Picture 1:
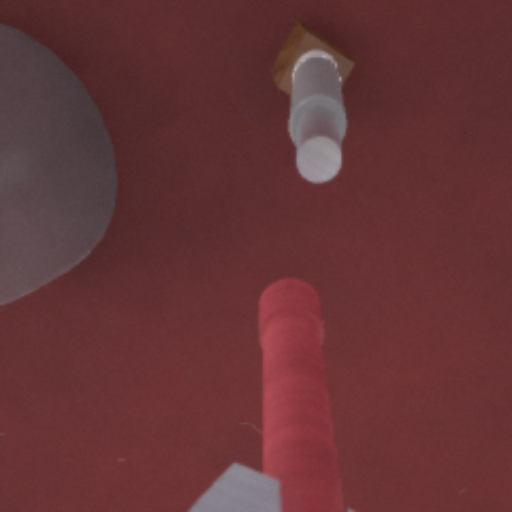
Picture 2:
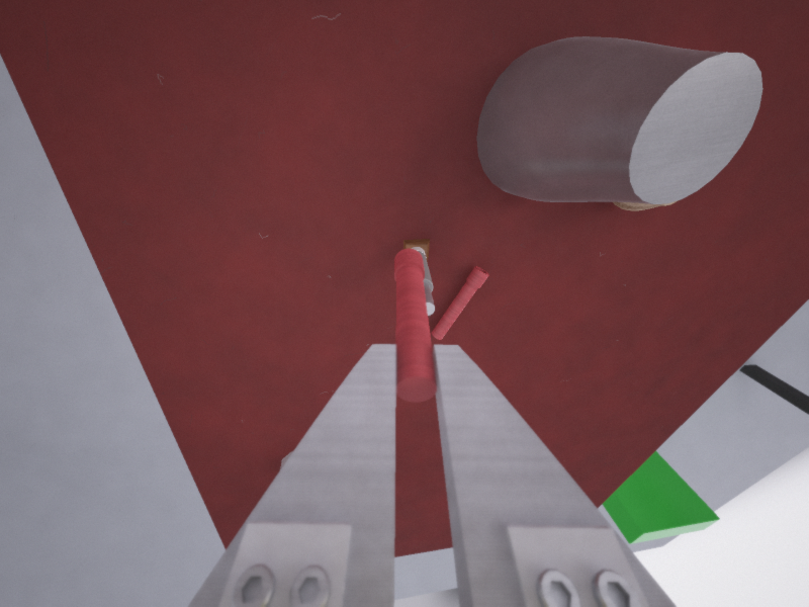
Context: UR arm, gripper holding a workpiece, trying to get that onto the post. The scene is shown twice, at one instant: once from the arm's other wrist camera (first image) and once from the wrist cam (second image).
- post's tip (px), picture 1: (319, 160)
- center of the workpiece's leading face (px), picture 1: (289, 305)
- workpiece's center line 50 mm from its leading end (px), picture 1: (300, 457)
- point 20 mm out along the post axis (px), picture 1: (320, 199)
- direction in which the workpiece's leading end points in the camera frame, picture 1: [0.01, -0.59, 0.80]
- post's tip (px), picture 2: (426, 309)
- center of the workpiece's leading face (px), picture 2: (408, 261)
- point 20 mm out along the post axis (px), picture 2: (431, 332)
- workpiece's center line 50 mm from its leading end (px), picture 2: (412, 333)
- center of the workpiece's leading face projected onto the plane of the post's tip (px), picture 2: (408, 258)
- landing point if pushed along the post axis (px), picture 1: (289, 300)
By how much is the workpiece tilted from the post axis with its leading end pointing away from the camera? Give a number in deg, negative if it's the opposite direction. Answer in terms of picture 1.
+3
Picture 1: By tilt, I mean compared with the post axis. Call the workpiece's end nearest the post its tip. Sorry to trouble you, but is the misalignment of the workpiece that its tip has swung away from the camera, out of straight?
Yes
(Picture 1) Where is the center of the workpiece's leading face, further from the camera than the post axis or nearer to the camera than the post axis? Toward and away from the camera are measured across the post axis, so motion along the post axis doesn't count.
further
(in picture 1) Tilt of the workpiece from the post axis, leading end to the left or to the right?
left
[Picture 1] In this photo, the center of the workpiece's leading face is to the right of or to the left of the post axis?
left
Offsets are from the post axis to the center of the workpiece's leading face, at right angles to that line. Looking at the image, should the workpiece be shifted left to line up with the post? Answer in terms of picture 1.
No
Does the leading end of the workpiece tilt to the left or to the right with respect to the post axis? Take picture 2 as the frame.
right
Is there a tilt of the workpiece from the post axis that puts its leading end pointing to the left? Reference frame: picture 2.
no
